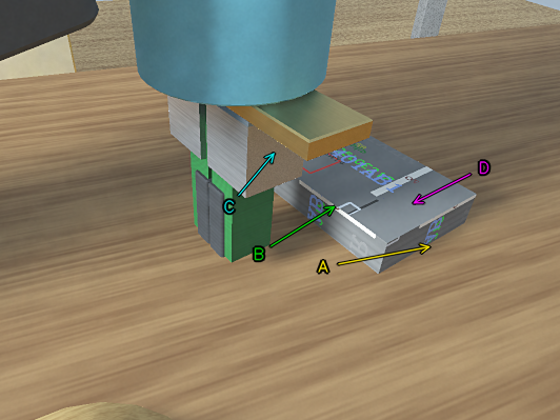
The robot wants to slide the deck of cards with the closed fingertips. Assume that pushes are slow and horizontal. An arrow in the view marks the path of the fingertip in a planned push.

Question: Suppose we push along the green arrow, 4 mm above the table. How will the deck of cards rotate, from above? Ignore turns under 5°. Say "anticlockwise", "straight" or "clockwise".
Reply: straight

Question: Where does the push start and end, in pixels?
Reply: From (270, 246) to (334, 206)
